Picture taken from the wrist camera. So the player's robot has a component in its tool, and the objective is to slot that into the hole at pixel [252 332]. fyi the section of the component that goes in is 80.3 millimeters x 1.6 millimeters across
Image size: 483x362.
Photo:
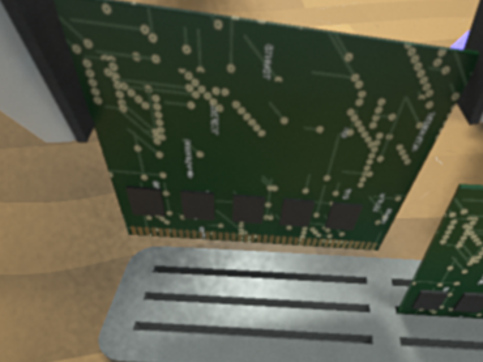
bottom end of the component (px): [258, 241]
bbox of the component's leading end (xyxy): [134, 231, 372, 250]
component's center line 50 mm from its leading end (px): [276, 82]
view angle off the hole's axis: 30 degrees
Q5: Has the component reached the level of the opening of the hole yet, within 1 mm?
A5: no
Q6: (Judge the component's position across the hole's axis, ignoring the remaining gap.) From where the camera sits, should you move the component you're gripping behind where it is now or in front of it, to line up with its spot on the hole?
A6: In front
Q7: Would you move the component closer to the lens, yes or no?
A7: Yes
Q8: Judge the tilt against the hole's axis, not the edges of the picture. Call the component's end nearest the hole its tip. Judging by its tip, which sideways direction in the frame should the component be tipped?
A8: Right
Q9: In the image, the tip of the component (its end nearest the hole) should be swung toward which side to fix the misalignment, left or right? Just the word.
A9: right
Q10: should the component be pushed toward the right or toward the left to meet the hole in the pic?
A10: toward the left
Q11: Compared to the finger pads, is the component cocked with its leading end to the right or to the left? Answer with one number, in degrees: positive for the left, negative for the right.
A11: 9
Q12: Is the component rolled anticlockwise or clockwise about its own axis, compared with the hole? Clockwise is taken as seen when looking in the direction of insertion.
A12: anticlockwise
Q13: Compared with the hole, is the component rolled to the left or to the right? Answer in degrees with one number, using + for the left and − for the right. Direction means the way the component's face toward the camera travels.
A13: -6
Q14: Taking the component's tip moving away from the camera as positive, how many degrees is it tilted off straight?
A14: 2°
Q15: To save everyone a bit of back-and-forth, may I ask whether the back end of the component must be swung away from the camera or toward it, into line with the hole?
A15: Away
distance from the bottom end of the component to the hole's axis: 21 mm
